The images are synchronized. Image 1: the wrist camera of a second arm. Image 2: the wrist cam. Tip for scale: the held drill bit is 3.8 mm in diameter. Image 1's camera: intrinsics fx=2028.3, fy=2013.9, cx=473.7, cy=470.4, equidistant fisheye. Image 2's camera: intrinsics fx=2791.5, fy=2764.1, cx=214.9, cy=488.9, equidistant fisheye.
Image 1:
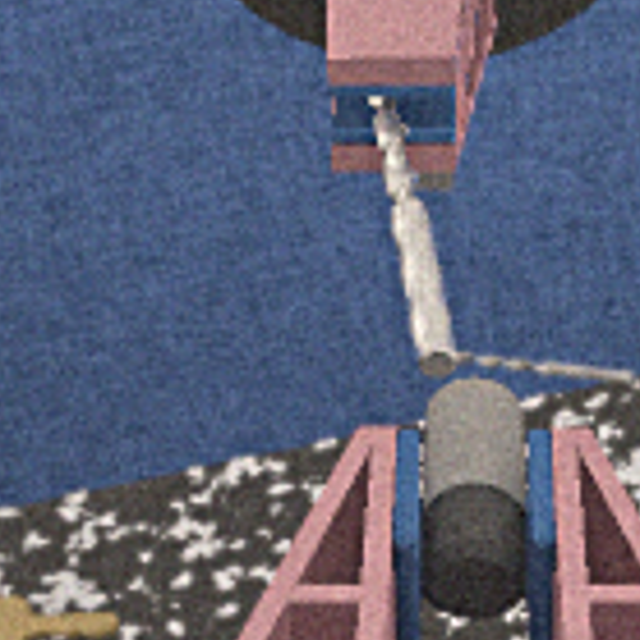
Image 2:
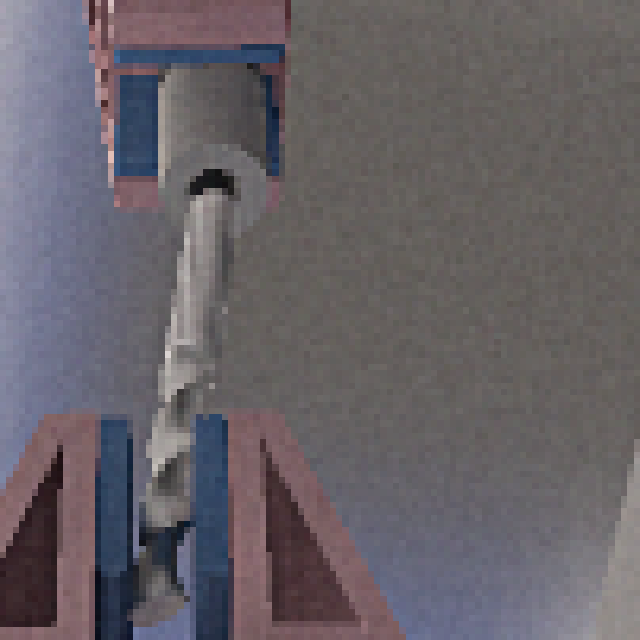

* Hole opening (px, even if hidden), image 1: (474, 417)
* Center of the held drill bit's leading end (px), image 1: (439, 364)
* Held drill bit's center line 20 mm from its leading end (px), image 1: (415, 243)
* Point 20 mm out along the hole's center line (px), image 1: (474, 301)
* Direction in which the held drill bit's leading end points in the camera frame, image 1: [0.13, 0.65, -0.75]
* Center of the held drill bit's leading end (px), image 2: (214, 211)
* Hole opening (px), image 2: (214, 191)
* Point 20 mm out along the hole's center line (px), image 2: (220, 331)
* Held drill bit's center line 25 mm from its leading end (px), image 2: (192, 358)
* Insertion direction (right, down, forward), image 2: [-0.02, -0.60, 0.80]
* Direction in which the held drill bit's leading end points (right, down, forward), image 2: [0.06, -0.49, 0.87]
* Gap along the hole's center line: 8.4 mm
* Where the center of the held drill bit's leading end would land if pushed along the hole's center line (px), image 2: (212, 156)
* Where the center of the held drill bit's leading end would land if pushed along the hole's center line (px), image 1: (437, 416)
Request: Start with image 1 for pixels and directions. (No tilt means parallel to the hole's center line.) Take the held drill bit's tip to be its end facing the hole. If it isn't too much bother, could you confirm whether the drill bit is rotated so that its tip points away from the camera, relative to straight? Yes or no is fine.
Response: Yes
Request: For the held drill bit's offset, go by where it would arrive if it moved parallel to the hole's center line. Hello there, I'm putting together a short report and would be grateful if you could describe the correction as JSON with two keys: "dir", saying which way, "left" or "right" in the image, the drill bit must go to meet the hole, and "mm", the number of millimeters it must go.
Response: {"dir": "right", "mm": 3.3}
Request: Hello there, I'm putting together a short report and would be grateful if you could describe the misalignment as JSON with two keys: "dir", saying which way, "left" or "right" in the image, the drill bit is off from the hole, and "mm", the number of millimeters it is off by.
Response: {"dir": "left", "mm": 3.3}
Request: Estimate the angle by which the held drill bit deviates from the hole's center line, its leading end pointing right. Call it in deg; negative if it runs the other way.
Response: 8
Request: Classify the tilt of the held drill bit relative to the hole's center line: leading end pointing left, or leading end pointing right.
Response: Right
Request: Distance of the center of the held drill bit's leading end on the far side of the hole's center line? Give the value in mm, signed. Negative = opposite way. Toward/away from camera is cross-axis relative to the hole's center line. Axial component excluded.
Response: -0.2
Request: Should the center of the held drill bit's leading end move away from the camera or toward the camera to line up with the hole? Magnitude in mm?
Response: 0.2 mm away
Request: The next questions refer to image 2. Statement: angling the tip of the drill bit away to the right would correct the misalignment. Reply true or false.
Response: false
